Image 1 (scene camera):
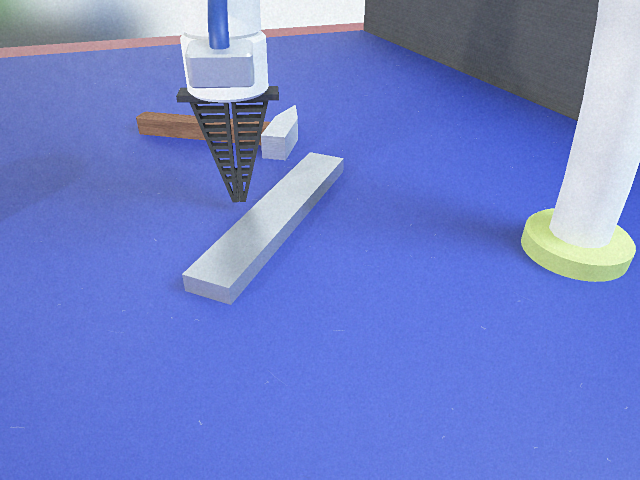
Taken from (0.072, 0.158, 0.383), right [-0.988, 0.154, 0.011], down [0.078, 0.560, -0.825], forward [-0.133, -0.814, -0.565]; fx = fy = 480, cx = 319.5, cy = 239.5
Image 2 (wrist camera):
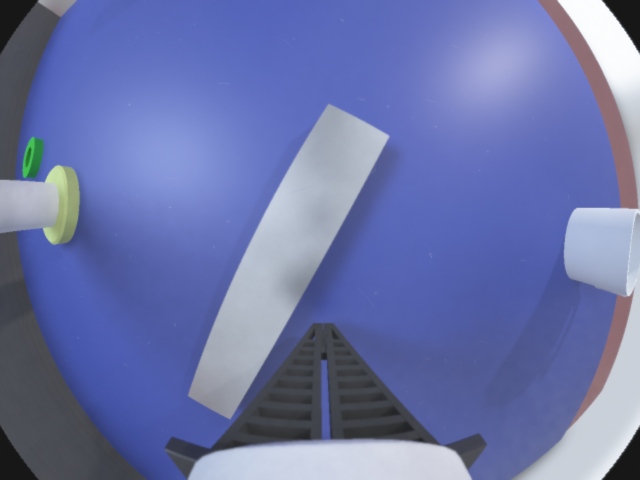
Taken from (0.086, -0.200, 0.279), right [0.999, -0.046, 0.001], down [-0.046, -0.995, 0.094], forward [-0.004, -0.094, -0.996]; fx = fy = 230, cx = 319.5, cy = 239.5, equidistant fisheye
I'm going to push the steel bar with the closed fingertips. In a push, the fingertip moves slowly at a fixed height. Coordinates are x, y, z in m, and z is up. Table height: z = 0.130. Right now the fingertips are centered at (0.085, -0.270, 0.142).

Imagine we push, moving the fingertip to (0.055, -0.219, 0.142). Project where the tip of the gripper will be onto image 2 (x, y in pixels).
(270, 251)

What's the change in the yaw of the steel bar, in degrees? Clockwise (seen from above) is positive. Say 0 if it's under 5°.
-15
